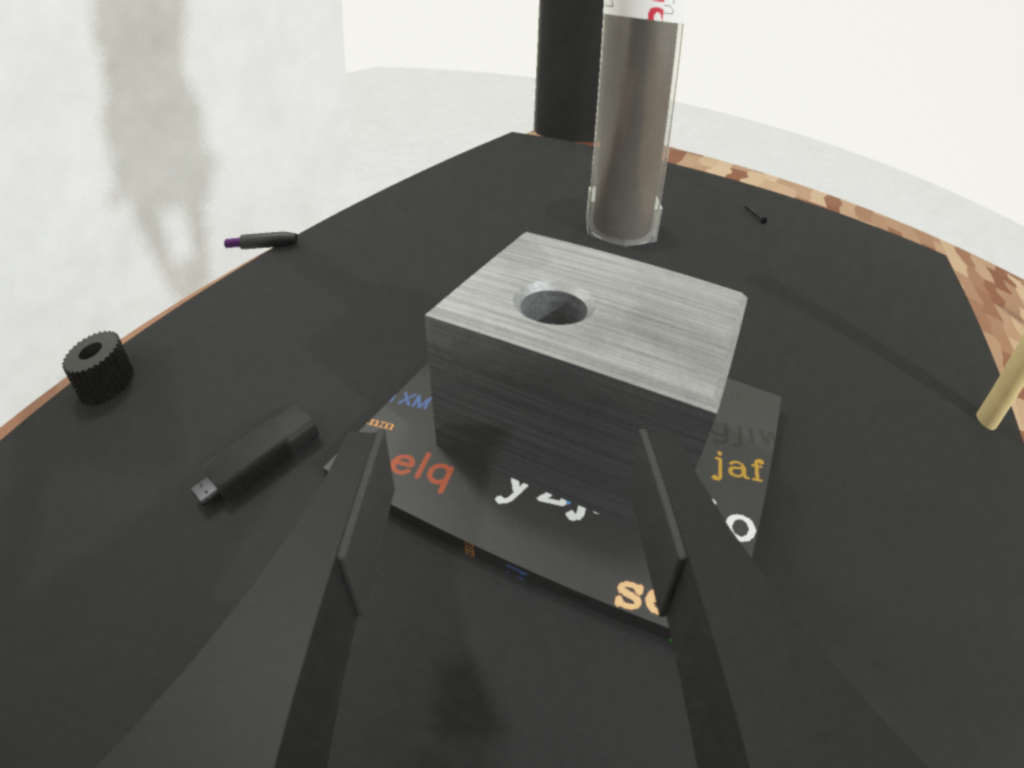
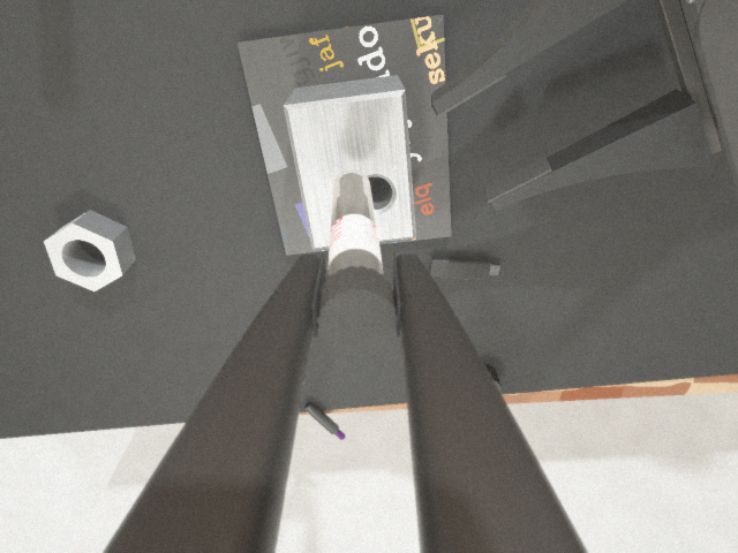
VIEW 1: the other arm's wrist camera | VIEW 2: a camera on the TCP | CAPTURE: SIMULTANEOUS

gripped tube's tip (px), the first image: (621, 231)
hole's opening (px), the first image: (554, 301)
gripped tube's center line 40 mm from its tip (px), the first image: (640, 60)
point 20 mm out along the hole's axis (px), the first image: (560, 226)
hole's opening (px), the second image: (375, 194)
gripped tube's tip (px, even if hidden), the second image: (351, 187)
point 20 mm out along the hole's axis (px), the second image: (376, 211)
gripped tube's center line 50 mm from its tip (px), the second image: (353, 237)
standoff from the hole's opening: 18.3 mm
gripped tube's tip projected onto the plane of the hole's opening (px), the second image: (352, 173)
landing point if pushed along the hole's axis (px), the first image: (611, 297)
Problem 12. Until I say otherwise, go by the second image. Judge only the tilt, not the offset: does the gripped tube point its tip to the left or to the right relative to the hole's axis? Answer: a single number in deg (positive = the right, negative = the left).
-2
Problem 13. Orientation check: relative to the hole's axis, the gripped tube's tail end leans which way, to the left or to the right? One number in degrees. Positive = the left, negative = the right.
-2
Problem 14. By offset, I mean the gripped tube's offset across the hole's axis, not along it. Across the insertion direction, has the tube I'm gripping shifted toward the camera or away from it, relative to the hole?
It has shifted toward the camera.
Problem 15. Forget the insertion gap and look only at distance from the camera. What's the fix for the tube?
Move it away from the camera.
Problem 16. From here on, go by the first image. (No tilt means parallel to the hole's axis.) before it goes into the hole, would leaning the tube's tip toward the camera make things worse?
no
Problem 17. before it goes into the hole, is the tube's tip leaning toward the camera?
no
